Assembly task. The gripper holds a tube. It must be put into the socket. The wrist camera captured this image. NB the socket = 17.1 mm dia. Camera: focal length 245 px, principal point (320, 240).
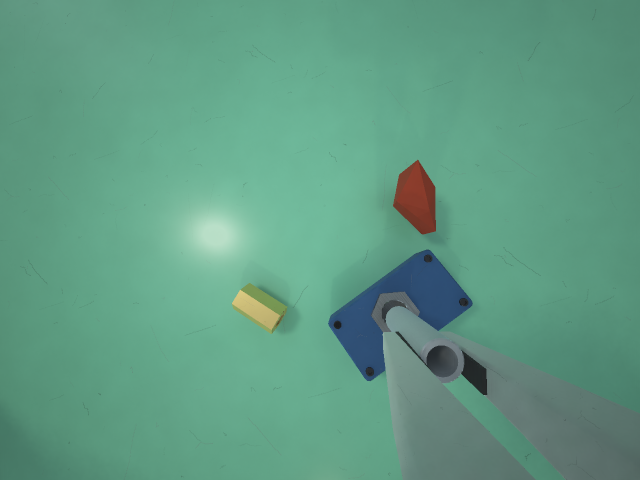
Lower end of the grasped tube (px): (399, 319)
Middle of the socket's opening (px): (395, 313)
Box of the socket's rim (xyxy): [382, 300, 408, 327]
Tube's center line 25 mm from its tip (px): (412, 332)
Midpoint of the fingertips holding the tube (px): (416, 339)
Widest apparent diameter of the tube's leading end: 28 px
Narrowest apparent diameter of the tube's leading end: 26 px
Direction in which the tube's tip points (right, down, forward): [0.06, 0.07, 1.00]
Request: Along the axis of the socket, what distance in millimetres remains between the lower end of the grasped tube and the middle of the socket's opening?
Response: Hard to tell when looking along the axis: roughly 0 to 17 mm. A side view would help.
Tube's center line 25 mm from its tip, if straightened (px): (410, 327)
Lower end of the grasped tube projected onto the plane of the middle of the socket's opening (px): (396, 317)
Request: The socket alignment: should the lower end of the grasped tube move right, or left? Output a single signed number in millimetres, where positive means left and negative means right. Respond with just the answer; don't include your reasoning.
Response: 0.5
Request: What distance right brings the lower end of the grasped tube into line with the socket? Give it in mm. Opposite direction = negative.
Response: -0.5
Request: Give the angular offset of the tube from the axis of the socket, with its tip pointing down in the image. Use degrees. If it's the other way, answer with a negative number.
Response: -5
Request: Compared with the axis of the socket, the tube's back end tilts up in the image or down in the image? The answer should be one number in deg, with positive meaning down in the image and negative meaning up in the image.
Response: 5
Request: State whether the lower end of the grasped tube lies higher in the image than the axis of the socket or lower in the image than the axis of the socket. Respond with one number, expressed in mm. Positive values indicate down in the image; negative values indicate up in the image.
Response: 2.4
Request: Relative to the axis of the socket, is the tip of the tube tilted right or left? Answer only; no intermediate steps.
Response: Left
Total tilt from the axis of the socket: 5 degrees
